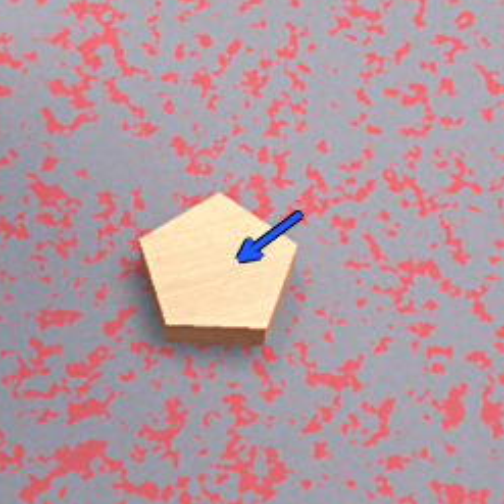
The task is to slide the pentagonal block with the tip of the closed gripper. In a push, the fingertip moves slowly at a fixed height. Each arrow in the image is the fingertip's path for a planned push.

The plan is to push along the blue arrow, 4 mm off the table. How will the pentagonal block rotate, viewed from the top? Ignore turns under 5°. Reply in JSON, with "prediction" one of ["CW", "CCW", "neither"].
{"prediction": "neither"}
